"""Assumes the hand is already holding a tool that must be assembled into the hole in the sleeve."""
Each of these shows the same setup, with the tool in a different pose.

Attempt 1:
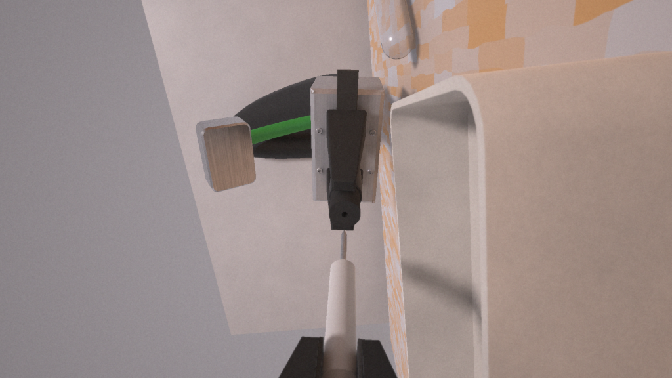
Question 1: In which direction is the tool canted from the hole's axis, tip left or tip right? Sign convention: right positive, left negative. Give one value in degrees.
0
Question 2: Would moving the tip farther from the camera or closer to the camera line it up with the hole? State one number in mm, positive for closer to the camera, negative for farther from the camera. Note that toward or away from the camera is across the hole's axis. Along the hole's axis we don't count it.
0.0
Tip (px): x=344, y=229
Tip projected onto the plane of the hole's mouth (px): x=344, y=214

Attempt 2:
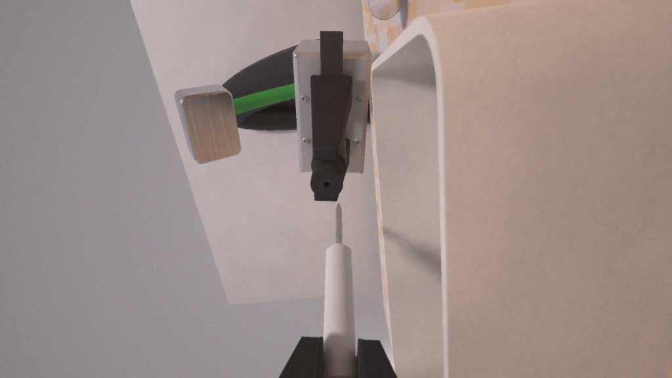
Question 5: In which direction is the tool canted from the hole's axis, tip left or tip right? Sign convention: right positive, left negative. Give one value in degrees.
-2
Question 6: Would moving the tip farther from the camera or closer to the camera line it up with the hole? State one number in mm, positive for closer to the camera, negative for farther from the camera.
-1.9
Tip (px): x=338, y=203
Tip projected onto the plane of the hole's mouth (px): x=339, y=182

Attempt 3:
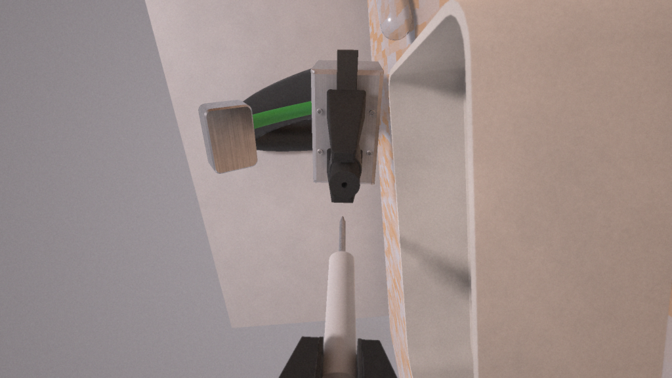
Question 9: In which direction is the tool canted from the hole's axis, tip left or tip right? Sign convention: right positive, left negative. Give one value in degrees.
-1
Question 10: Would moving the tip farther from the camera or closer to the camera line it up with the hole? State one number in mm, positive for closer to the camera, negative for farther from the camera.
3.2
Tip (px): x=342, y=216
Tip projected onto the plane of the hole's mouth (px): x=343, y=190

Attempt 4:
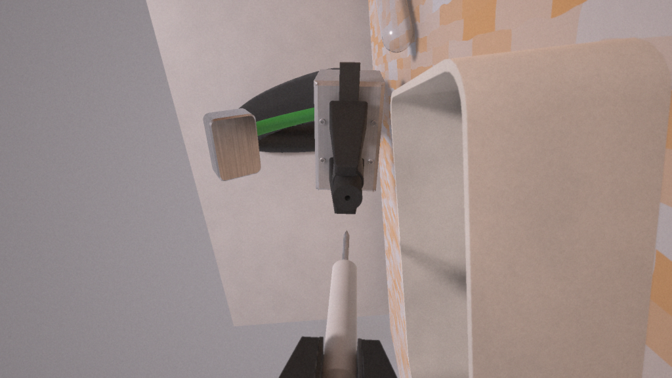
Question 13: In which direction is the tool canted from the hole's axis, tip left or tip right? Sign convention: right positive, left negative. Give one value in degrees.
1
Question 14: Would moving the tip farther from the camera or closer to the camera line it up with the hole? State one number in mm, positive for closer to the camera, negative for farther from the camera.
2.3
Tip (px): x=346, y=230
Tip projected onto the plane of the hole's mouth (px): x=347, y=201

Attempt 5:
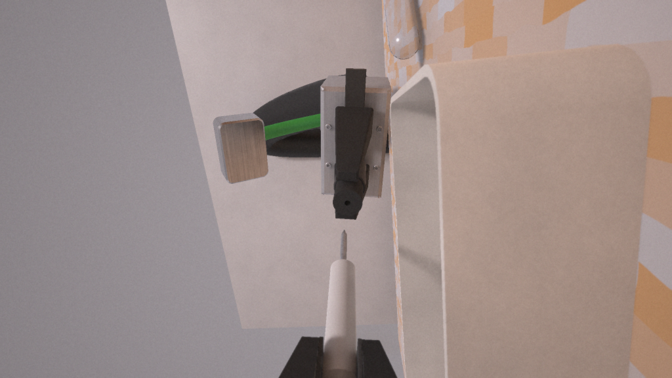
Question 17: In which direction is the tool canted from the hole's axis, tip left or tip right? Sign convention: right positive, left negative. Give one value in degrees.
-3
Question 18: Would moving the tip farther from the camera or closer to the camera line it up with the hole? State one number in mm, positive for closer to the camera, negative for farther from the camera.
-0.3
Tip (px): x=344, y=229
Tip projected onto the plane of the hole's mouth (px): x=347, y=202

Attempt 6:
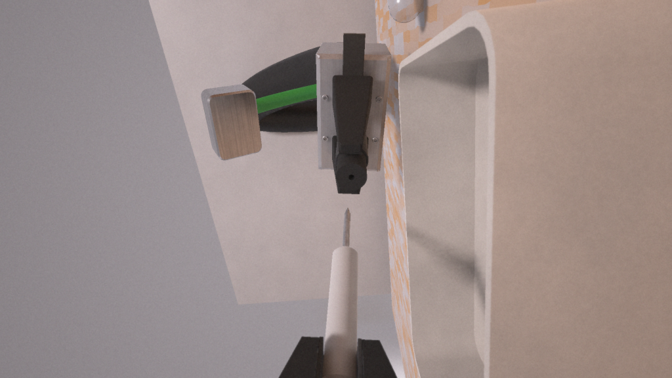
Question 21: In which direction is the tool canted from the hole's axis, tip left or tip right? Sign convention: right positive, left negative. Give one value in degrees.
1
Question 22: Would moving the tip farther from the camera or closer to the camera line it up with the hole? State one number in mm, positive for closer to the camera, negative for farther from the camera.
0.3
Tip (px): x=347, y=207
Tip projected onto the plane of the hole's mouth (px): x=348, y=177

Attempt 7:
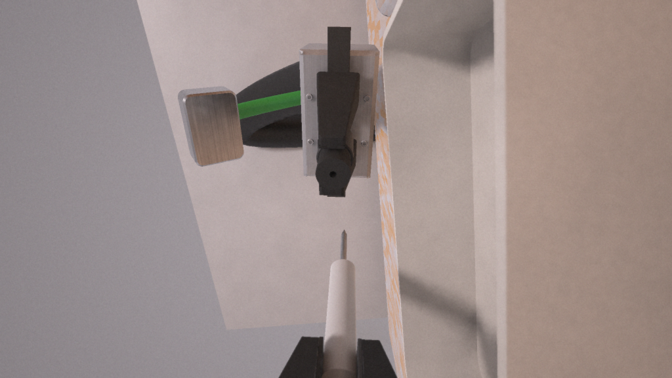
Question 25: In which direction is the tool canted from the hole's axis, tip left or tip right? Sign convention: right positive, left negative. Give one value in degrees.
0
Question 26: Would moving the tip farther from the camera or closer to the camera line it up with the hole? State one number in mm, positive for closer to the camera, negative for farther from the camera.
26.5
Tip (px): x=344, y=229
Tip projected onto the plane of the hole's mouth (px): x=344, y=220

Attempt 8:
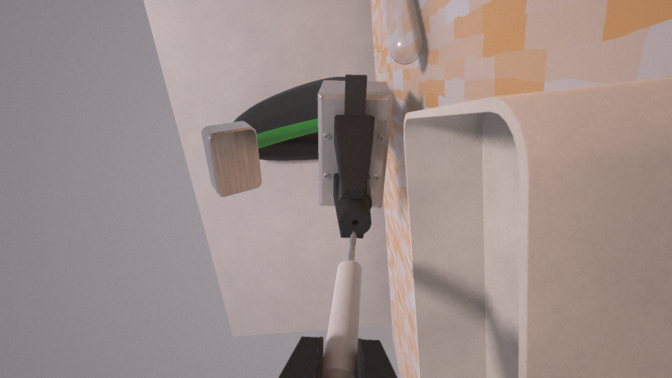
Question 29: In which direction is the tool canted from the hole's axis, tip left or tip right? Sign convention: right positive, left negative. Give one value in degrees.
4
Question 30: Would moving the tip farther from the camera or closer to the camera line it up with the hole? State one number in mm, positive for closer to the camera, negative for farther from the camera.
-2.6
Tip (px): x=354, y=231
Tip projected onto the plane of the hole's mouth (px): x=353, y=218
